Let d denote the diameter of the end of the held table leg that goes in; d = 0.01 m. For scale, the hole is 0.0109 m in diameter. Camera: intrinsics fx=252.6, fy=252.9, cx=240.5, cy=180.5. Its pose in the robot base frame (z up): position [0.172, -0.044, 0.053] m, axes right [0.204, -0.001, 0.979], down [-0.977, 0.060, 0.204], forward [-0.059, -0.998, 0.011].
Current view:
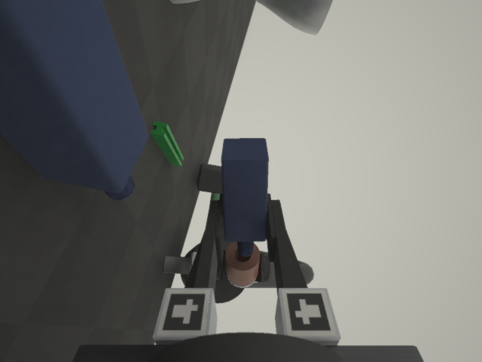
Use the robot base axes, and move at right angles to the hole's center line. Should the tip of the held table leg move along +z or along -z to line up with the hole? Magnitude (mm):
1.8 mm -z
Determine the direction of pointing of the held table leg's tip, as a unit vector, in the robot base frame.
[-0.82, -0.54, 0.19]
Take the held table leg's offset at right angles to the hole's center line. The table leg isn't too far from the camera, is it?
No, it isn't.
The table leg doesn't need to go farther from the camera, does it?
Yes, it does.
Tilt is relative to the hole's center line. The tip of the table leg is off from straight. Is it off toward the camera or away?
toward
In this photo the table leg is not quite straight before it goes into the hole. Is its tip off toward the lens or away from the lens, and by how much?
Toward the lens, 8°
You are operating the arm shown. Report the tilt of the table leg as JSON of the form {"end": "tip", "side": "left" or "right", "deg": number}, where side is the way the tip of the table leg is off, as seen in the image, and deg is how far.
{"end": "tip", "side": "right", "deg": 2}
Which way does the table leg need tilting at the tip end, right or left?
Left
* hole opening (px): (242, 254)
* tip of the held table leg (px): (245, 250)
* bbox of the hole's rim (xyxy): [234, 246, 251, 262]
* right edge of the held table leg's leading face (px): (253, 250)
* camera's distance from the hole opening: 16.8 cm
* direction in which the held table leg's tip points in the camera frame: [0.02, 0.81, 0.59]
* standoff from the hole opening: 7.1 mm
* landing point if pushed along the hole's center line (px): (245, 256)
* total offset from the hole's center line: 2.2 mm
